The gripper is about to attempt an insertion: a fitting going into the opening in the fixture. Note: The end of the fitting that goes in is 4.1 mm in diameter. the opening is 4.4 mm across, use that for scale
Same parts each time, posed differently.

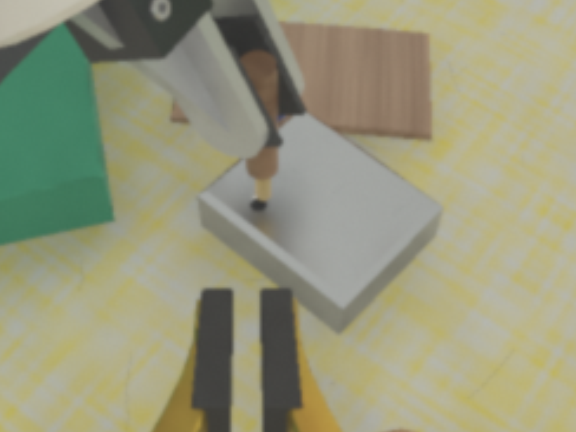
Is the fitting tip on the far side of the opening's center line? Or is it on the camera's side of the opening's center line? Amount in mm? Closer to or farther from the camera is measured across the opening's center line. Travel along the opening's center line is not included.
0.8 mm to the camera's side
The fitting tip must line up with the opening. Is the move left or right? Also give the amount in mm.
1.4 mm left
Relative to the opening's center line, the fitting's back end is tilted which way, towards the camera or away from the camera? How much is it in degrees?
2° towards
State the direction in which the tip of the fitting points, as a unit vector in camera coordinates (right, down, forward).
[0.02, 0.43, 0.90]

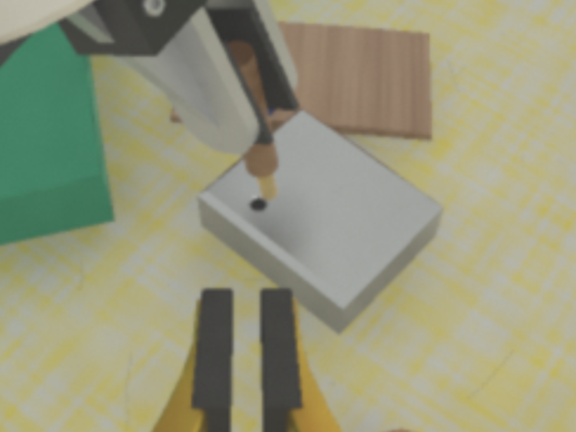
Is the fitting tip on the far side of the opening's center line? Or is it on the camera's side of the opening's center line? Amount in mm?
4.4 mm to the camera's side
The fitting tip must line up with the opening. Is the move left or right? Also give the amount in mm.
2.8 mm left
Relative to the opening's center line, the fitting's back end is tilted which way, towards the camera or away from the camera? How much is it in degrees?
0°
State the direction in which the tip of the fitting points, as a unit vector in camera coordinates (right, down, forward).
[0.15, 0.45, 0.88]

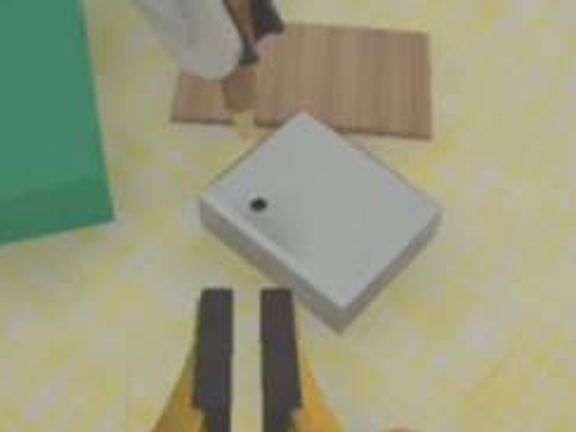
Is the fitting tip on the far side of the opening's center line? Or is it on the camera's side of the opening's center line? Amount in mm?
0.3 mm to the camera's side
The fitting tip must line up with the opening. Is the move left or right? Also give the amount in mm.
2.5 mm right
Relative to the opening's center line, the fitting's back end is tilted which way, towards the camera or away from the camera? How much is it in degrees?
1° away
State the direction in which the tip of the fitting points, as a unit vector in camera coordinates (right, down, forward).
[0.06, 0.48, 0.88]

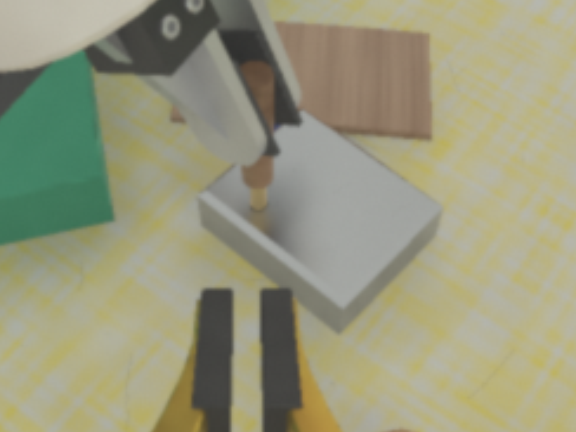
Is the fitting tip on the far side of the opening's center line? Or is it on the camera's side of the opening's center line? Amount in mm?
0.0 mm
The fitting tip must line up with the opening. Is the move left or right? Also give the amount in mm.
0.0 mm
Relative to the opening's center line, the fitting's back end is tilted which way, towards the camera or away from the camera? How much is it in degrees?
0°
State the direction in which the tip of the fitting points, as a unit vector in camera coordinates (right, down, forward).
[0.01, 0.46, 0.89]

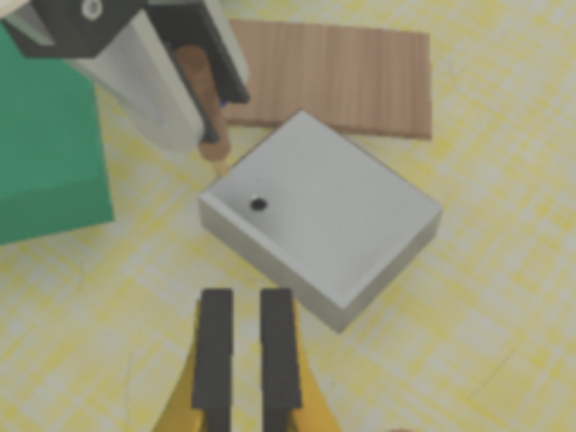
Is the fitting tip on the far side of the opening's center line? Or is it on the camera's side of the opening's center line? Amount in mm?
5.0 mm to the far side
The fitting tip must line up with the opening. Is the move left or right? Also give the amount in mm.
8.6 mm right
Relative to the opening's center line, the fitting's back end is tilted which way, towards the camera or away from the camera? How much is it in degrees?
9° towards
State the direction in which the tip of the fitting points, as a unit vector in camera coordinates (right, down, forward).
[0.10, 0.31, 0.95]

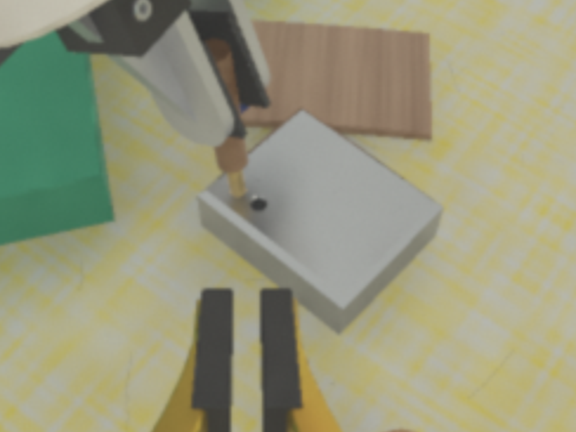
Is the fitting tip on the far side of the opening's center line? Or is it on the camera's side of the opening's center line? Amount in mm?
3.2 mm to the far side
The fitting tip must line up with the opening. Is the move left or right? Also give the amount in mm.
5.0 mm right
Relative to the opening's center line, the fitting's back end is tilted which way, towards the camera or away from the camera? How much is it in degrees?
4° away
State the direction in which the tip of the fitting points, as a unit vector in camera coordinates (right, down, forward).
[0.09, 0.51, 0.86]

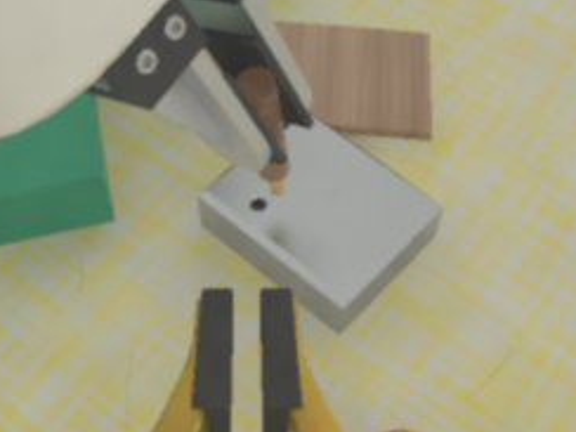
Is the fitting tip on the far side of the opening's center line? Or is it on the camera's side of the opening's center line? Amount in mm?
2.4 mm to the camera's side
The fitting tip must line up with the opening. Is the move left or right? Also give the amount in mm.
4.9 mm left
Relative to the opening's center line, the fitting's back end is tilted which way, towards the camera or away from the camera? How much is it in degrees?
10° towards
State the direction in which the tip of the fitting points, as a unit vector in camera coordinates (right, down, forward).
[0.10, 0.29, 0.95]
